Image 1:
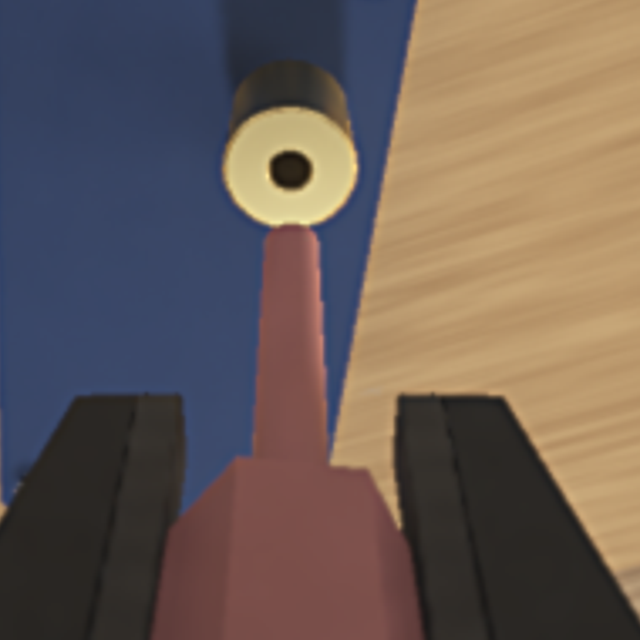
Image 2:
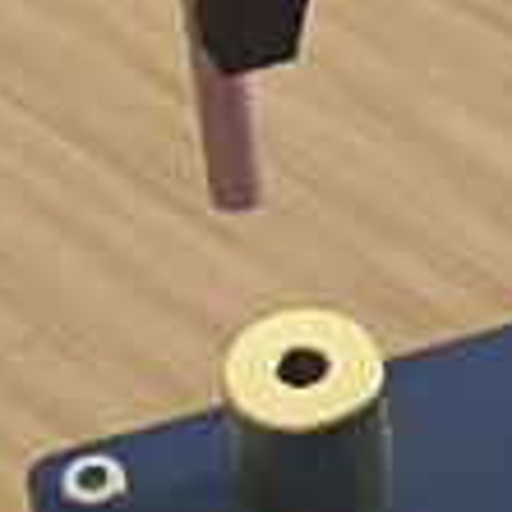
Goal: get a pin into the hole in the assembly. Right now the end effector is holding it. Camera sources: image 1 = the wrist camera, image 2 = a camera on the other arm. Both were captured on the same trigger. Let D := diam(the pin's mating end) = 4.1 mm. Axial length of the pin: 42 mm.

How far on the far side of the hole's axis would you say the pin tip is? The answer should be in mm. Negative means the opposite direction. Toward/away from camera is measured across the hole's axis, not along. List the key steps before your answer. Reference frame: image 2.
Image 2: tip at (237, 199), hole at (301, 366)
Image 1: tip at (291, 242), hole at (289, 171)
Let g be the gap along the axis, d the offset away from image 2's camera, and s the offset to the right in image 2
s ≈ -3.3 mm
In image 2 it looks 13.1 mm out along the axis: 0.67 g + 0.74 d + 0.01 s = 13.1
In image 1 it looks 0.1 mm across the axis (right is positive): 0.95 d - 0.31 s = 0.1
Solving: g = 20.7 mm, d = -1.0 mm
Final answer: -1.0
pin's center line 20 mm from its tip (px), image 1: (290, 413)
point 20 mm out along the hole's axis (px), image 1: (289, 276)
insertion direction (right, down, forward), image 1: [0.00, -0.44, 0.90]
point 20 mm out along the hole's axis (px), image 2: (280, 191)
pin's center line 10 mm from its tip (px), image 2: (224, 102)
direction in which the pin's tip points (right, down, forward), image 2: [0.07, 0.75, 0.66]
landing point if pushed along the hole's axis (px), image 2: (262, 380)
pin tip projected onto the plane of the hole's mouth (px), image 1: (290, 139)
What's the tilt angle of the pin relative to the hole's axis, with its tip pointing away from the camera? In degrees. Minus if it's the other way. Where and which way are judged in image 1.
0
